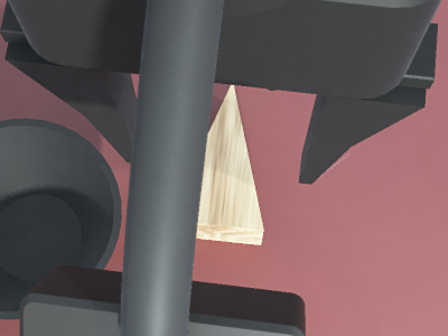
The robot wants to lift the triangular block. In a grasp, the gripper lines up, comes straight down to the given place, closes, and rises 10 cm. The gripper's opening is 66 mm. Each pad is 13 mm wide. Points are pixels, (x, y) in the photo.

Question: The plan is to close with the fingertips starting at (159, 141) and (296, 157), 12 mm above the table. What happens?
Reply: It's held firmly, and lifts cleanly.
